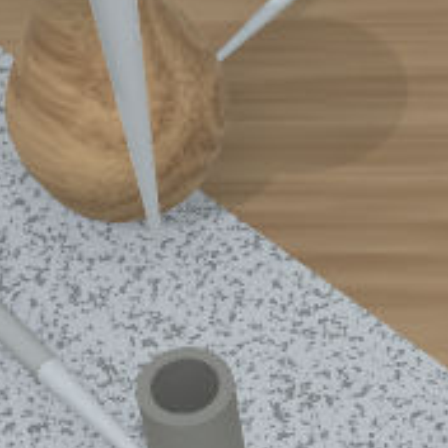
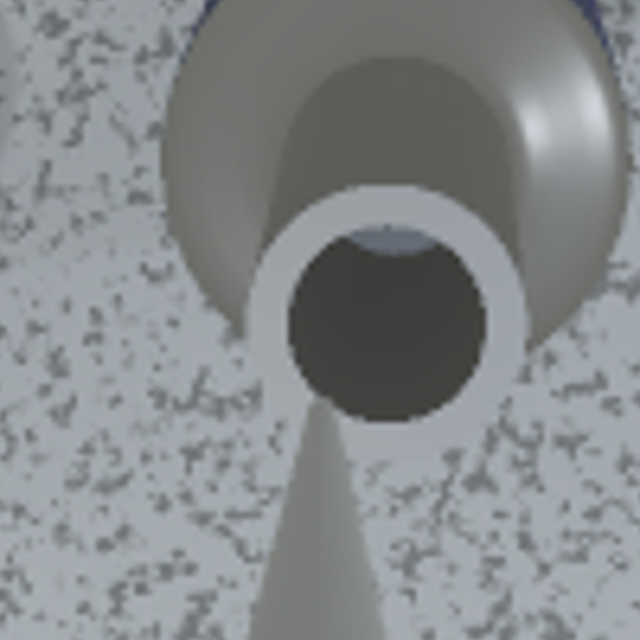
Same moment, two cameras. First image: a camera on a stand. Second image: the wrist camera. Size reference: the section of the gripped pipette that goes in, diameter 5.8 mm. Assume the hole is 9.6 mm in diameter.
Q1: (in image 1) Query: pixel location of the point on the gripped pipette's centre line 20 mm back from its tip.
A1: (139, 143)
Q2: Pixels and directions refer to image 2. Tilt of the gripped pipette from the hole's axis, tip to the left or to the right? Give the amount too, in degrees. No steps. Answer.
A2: 1 deg left
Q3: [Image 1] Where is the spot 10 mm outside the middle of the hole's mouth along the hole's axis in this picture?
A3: (176, 342)
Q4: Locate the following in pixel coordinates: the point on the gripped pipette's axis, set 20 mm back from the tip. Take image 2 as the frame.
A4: (319, 518)
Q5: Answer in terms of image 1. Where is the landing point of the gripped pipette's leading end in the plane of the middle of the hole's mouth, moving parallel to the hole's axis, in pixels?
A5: (181, 370)
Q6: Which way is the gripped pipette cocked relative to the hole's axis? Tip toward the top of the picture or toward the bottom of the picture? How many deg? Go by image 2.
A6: 0 deg
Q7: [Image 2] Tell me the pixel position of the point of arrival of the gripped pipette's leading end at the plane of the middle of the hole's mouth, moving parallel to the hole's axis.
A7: (335, 297)
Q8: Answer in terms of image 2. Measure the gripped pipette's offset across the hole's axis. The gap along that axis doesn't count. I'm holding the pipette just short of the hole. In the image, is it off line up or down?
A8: up
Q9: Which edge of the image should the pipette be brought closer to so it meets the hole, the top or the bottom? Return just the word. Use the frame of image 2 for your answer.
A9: bottom
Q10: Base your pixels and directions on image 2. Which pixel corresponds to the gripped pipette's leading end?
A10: (322, 411)
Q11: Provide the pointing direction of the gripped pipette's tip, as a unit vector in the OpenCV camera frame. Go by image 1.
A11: [0.04, 0.62, 0.79]
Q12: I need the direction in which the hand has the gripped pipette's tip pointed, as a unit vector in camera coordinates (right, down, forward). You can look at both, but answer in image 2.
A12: [0.00, -0.02, 1.00]
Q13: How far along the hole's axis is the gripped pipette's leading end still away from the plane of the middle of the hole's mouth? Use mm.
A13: 28.1 mm
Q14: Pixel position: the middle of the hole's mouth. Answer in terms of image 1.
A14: (184, 386)
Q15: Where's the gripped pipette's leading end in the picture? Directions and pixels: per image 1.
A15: (157, 242)
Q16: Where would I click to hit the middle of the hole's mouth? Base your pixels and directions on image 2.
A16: (386, 324)
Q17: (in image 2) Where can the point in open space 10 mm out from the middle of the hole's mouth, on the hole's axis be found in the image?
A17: (384, 362)
